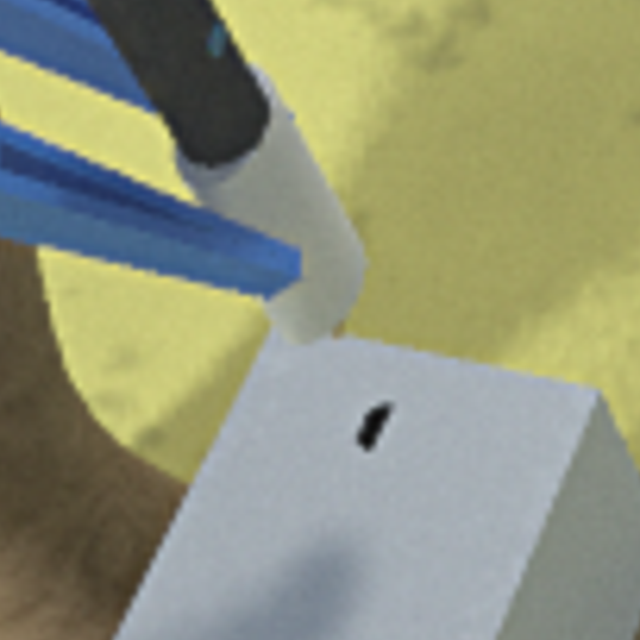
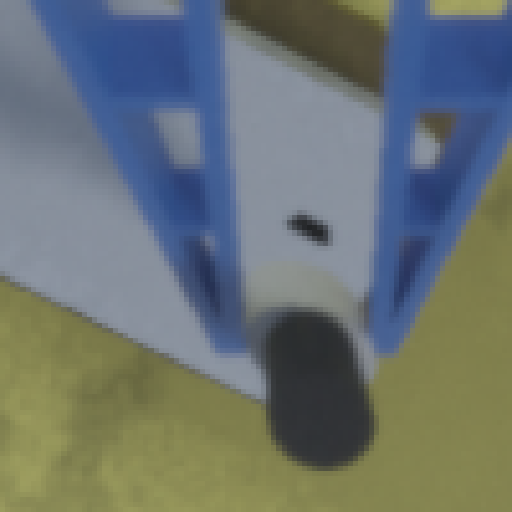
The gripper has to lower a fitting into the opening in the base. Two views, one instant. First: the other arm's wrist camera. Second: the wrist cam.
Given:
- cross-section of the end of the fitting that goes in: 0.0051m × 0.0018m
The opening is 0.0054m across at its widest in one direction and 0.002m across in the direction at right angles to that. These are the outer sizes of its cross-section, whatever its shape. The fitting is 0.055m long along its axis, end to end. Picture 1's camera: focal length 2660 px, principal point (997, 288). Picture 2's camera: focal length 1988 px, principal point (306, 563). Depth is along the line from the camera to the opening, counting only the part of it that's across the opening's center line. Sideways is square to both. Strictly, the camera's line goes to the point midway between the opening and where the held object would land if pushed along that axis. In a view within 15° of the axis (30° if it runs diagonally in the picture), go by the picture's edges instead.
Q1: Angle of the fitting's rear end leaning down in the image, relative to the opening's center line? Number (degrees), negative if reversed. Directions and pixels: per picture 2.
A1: 0
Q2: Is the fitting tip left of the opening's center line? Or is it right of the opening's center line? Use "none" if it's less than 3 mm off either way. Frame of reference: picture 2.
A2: none
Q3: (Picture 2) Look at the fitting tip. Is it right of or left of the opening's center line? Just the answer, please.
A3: left
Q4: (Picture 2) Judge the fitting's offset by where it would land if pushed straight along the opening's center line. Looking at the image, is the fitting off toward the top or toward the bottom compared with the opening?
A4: It's off toward the bottom of the image.
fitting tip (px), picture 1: (338, 317)
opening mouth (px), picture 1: (372, 426)
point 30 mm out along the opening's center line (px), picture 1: (266, 254)
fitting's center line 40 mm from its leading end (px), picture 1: (173, 38)
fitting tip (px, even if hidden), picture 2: (300, 292)
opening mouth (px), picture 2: (310, 227)
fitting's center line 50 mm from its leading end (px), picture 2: (319, 408)
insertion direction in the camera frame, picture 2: [-0.03, -0.31, 0.95]
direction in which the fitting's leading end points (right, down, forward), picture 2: [-0.03, -0.31, 0.95]
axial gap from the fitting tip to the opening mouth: 21 mm
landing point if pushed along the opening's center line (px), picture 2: (294, 258)
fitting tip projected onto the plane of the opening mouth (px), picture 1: (408, 434)
